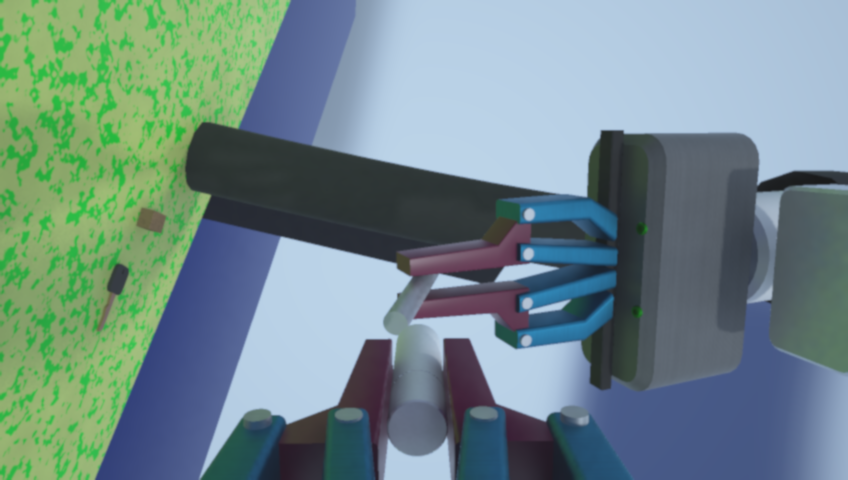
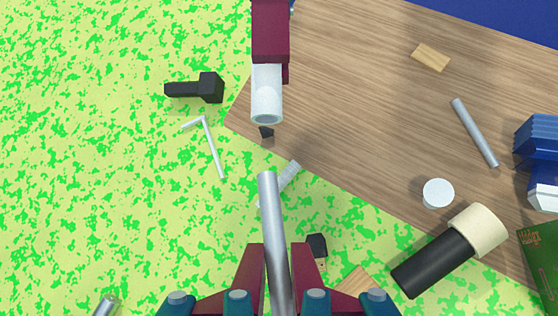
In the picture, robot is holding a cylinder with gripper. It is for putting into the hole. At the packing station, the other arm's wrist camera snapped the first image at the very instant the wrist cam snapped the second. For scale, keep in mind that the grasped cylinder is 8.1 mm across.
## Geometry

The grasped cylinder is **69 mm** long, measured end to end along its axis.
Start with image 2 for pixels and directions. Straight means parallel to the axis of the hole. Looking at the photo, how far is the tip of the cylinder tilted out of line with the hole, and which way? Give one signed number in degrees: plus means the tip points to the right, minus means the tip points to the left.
-6°
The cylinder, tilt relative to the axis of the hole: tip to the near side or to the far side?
Far side
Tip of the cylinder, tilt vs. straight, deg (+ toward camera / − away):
-13°
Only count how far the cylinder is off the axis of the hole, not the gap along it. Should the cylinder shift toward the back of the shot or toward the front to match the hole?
Toward the front
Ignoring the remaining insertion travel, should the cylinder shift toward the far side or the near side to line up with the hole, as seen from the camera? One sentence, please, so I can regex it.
It should shift toward the near side.
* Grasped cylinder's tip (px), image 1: (395, 323)
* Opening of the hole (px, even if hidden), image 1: (418, 344)
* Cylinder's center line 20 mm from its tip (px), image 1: (410, 299)
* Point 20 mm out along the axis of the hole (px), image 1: (418, 322)
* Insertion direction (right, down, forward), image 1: [0.01, 0.17, -0.98]
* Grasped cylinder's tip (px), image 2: (266, 175)
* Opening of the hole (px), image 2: (266, 119)
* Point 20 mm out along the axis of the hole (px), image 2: (267, 169)
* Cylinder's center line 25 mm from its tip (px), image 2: (274, 237)
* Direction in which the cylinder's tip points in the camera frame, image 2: [-0.12, -0.88, 0.47]
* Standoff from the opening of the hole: 20.7 mm
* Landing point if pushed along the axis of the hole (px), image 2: (266, 125)
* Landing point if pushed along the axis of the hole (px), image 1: (392, 346)
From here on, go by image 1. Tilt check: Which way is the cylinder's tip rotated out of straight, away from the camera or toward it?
The tip is rotated 8° away from the camera.
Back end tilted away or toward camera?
toward
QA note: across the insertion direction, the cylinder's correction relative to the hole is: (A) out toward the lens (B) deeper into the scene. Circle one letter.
A
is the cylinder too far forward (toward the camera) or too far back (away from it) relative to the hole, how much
too far back, 1.0 mm
